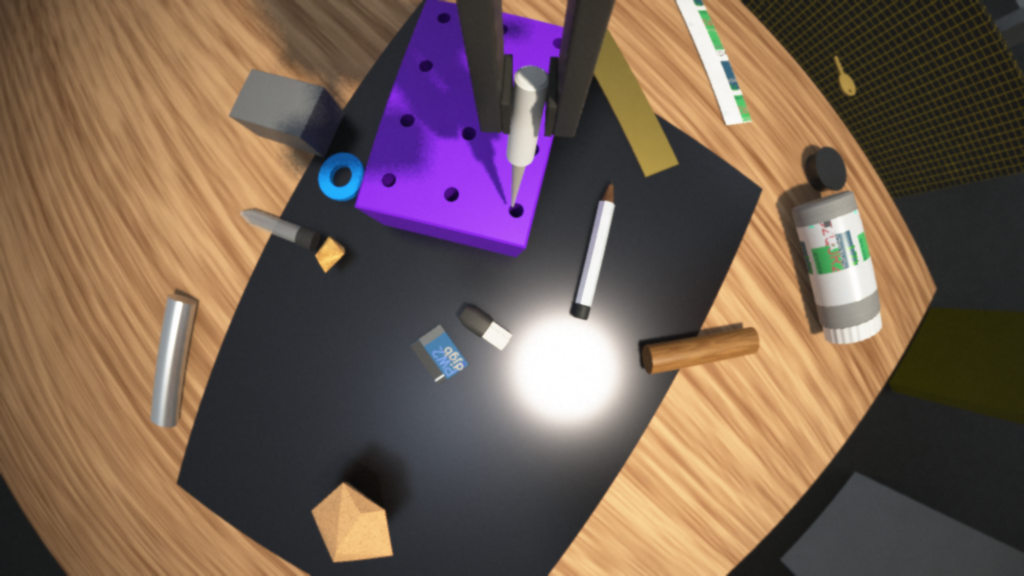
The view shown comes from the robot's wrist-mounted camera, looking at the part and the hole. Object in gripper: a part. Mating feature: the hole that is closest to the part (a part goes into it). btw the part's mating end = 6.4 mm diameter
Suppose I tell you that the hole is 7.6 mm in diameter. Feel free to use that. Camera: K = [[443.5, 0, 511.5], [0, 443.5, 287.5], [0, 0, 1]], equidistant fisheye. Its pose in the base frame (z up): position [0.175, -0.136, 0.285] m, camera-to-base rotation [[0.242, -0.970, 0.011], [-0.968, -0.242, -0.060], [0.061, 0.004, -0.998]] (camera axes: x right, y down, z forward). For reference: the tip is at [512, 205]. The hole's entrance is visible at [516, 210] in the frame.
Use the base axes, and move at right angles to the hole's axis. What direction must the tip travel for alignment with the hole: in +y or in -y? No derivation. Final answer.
-y
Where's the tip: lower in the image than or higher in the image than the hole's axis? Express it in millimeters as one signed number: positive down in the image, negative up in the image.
-0.4
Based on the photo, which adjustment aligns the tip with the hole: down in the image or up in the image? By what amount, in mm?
down, 0.4 mm
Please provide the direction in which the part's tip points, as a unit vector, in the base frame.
[-0.25, -0.06, -0.97]
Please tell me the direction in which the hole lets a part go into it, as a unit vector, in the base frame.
[0.00, 0.00, -1.00]
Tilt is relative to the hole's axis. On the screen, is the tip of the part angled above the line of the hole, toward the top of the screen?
No
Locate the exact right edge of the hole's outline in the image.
[523, 210]
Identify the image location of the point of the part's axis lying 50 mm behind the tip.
[521, 148]
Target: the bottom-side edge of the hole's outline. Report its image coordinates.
[516, 218]
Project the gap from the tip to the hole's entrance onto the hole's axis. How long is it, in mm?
Hard to tell when looking along the axis: roughly 0 to 15 mm. A side view would help.
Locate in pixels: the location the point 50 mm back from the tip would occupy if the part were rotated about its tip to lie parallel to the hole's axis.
[521, 180]
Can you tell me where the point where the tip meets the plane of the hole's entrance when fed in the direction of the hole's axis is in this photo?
[511, 209]
